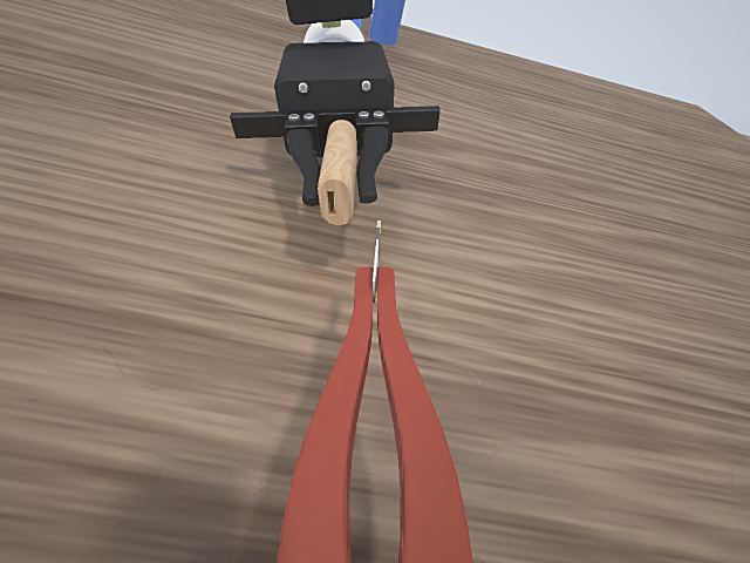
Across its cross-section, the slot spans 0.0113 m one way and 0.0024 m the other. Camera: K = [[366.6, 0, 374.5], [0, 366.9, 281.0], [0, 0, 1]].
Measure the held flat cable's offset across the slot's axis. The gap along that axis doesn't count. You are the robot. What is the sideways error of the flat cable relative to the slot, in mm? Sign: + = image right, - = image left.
+19.1 mm
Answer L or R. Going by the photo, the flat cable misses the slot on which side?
R
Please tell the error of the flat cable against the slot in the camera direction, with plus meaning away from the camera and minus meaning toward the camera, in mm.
-6.6 mm
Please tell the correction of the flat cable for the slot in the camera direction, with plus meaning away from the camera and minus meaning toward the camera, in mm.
+6.6 mm
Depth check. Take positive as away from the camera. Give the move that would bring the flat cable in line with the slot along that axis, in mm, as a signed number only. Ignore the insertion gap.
+6.6
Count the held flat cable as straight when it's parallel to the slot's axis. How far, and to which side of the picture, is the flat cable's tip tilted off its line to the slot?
4° to the right
